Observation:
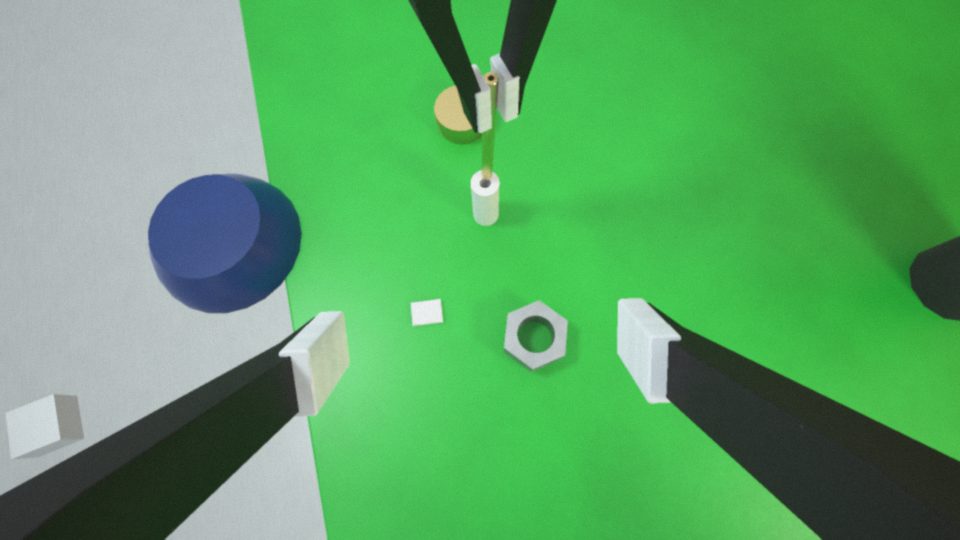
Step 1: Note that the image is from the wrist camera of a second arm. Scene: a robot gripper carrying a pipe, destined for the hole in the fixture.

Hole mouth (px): (485, 182)
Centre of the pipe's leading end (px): (486, 174)
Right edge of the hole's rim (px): (490, 182)
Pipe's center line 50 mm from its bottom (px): (488, 131)
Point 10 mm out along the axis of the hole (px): (484, 175)
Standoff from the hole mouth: 3.9 mm
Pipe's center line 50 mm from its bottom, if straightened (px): (485, 130)
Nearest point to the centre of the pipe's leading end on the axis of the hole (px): (484, 179)
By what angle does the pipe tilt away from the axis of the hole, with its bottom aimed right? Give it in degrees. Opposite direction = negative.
-2
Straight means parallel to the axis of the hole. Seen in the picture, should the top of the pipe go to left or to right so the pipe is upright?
left
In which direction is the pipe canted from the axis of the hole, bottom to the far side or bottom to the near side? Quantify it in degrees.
Far side, 1°
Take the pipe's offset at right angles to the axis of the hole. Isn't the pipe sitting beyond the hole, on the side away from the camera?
Yes
